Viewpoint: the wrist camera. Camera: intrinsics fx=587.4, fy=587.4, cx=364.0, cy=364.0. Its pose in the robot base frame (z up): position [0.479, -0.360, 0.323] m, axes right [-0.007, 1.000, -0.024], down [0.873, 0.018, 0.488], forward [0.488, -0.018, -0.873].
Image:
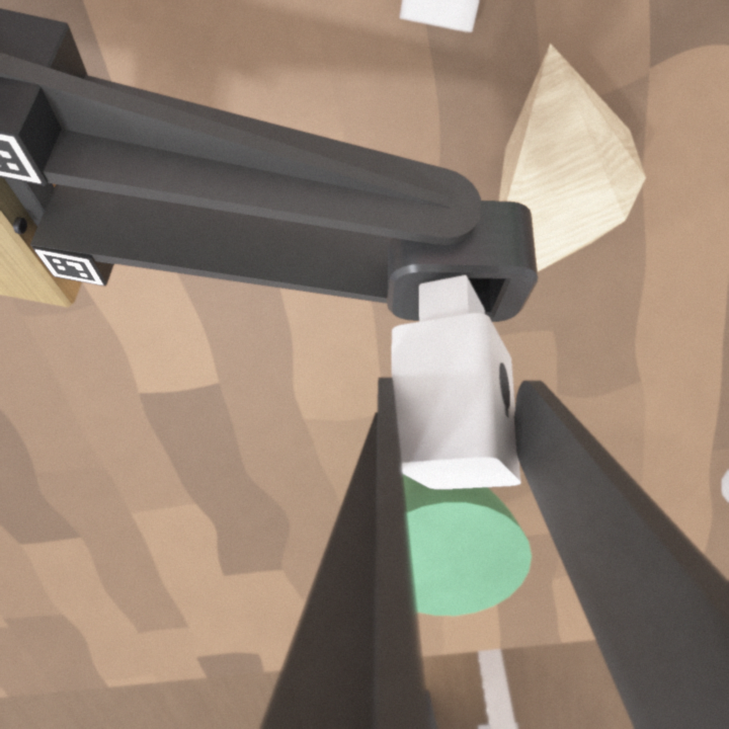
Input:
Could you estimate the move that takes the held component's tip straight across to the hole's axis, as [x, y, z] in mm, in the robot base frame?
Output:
[3.0, 6.1, -2.5]
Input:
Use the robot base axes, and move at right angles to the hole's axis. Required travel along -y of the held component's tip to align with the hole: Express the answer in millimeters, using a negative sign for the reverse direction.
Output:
-6.1
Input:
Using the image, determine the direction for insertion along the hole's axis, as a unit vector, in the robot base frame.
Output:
[-0.63, 0.00, -0.78]
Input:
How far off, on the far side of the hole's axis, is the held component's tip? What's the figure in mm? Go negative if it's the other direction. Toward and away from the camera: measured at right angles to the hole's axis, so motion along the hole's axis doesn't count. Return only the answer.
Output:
-4.9
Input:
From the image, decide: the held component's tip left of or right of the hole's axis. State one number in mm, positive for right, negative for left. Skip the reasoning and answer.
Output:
-5.4
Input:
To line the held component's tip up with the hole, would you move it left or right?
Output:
Right
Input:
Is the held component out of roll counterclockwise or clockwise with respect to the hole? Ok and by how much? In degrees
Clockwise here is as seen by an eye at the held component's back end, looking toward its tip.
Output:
24° counterclockwise
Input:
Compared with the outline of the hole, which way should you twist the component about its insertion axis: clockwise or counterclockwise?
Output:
Twist it clockwise.
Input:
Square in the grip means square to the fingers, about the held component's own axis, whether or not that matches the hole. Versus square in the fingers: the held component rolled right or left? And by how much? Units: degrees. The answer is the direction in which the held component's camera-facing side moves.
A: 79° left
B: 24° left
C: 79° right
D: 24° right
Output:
B
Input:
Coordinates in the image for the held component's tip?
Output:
[452, 295]
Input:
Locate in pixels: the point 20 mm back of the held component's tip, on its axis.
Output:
[455, 366]
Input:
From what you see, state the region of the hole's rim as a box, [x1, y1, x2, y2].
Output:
[443, 279, 506, 315]
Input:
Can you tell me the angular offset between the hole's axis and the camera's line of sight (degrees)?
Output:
62
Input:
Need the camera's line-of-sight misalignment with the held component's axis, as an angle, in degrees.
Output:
62
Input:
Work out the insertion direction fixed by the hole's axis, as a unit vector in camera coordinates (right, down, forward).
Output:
[0.02, -0.93, 0.37]
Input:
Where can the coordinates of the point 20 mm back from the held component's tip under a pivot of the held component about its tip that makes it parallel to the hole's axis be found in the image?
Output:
[455, 366]
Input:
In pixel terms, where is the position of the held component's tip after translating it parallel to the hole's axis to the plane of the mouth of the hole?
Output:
[452, 291]
